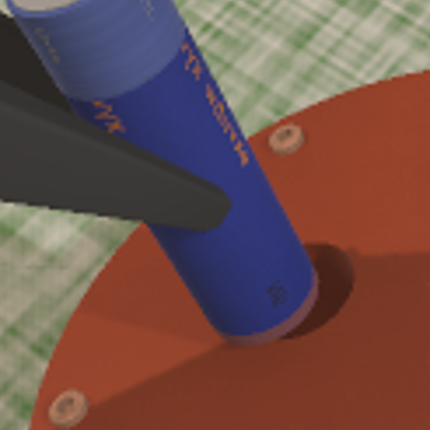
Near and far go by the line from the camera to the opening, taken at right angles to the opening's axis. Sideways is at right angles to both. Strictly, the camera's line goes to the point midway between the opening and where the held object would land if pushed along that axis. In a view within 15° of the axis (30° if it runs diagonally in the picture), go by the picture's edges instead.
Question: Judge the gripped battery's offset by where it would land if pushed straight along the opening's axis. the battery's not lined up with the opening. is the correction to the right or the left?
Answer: to the right
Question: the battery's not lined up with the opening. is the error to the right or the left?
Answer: to the left
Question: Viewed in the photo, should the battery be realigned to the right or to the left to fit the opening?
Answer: Right
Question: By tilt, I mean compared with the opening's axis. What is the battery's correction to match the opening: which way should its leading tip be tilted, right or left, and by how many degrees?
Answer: Right, 2 degrees
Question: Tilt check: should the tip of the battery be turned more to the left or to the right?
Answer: right
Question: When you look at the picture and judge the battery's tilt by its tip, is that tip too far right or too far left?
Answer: The tip is too far left.
